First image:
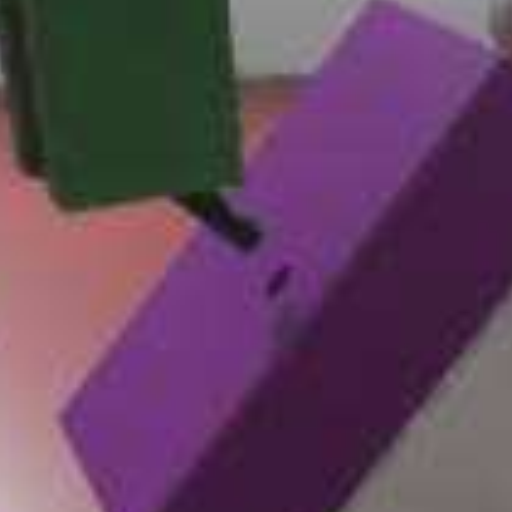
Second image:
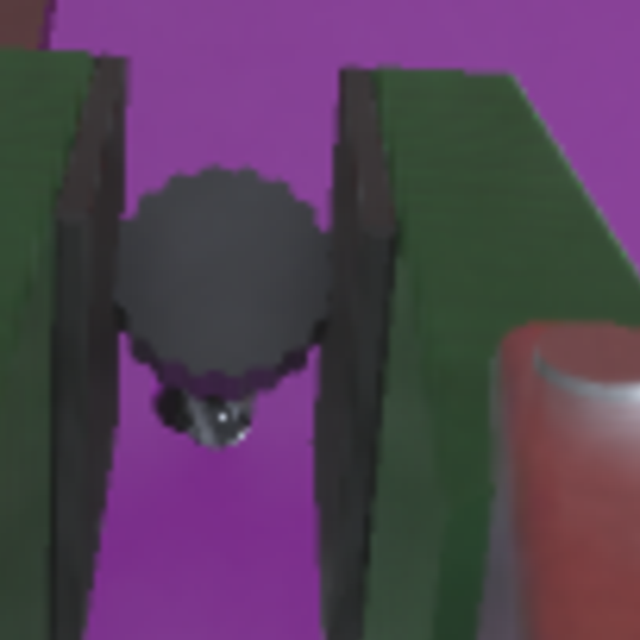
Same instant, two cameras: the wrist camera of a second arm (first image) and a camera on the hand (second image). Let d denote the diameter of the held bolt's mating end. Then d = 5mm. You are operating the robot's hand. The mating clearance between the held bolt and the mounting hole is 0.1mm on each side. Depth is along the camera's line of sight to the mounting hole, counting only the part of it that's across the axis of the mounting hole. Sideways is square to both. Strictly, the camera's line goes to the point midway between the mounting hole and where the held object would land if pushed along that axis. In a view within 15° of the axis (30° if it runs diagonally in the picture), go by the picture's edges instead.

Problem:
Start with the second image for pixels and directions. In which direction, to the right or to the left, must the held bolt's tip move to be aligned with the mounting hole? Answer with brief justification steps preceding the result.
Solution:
Leading end at (215, 412), mounting hole at (189, 396)
Gap along the axis ≈ 5.4 mm
Pushed straight in, it lands at (214, 436)
Its miss has a component of 26.6 px to the right
Scale that way ≈ 14.59 px/mm
Offset = 26.6 / 14.59 = 1.8 mm
Final answer: left
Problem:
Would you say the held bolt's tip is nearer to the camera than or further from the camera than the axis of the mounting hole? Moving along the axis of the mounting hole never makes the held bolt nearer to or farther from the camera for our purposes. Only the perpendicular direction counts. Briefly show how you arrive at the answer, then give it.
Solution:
The second image: leading end at (215, 412), mounting hole at (189, 396)
The first image: leading end at (255, 240), mounting hole at (277, 281)
Let g be the gap along the axis, d the offset away from the second image's camera, and s the offset to the right in the second image
s ≈ 1.8 mm
In the second image it looks -1.0 mm out along the axis: 0.3 g + 0.95 d - 0.02 s = -1.0
In the first image it looks 5.7 mm out along the axis: 0.92 g - 0.01 d + 0.39 s = 5.7
Solving: g = 5.4 mm, d = -2.7 mm
Final answer: nearer
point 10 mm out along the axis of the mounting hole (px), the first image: (221, 240)
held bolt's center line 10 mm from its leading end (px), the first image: (198, 198)
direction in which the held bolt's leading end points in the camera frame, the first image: [0.70, 0.50, 0.51]
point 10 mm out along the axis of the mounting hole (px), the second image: (189, 348)
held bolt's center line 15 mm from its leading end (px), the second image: (219, 335)
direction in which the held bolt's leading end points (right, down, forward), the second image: [0.01, 0.42, 0.91]
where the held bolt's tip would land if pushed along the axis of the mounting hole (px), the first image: (285, 262)
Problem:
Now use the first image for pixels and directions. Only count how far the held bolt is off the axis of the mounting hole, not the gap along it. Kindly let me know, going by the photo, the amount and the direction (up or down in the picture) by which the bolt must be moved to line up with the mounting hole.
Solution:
Down, 2.7 mm
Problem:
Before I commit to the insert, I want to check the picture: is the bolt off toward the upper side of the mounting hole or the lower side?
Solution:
It's off toward the upper side in the picture.
